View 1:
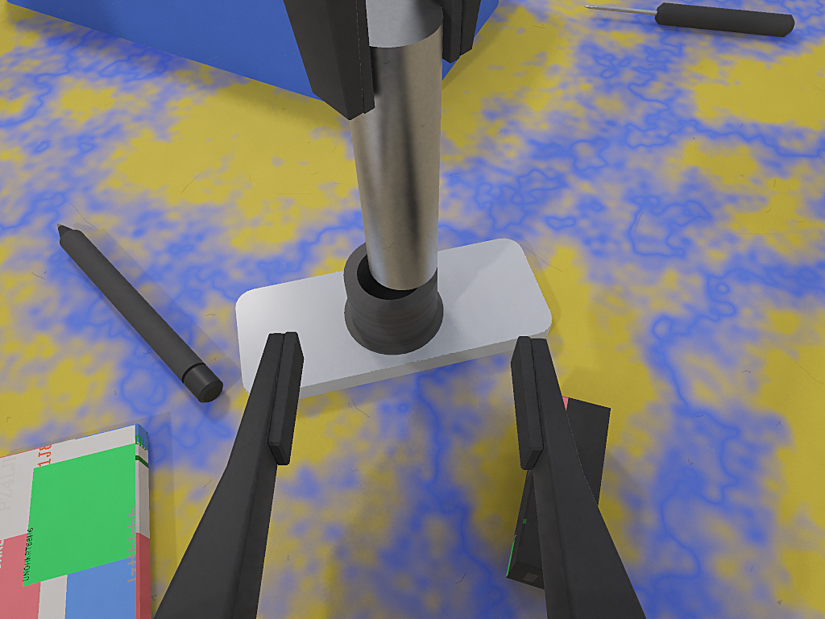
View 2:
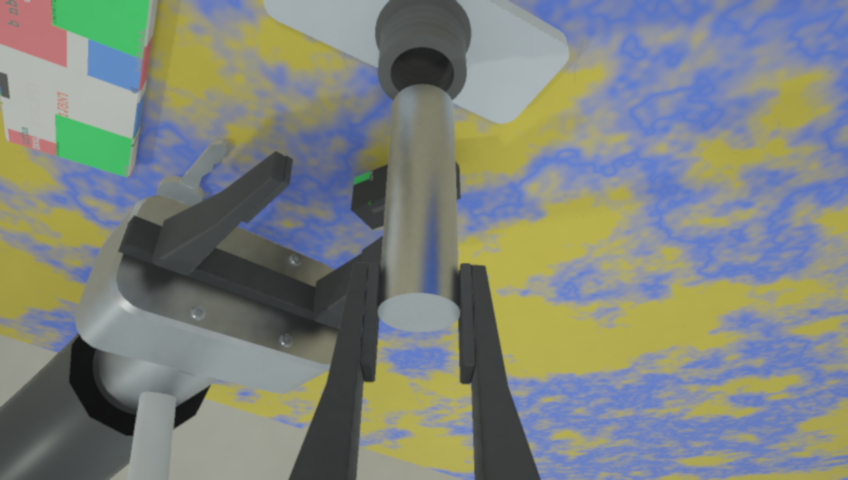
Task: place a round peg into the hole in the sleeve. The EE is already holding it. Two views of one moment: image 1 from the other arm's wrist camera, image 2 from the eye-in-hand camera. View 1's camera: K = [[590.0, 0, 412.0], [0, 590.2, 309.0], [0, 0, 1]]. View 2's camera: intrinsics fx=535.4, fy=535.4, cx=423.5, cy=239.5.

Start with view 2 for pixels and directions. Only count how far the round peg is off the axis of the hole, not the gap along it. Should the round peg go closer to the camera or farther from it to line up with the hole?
Closer

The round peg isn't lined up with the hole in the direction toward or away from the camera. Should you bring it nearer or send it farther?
Nearer
